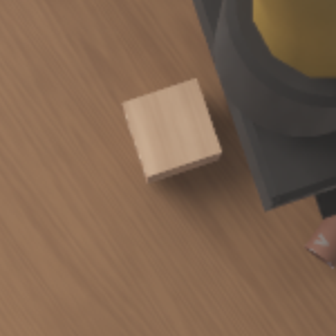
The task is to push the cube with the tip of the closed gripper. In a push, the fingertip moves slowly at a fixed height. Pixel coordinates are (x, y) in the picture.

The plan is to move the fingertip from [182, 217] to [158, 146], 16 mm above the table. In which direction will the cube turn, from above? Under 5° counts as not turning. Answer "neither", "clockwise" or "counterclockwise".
clockwise
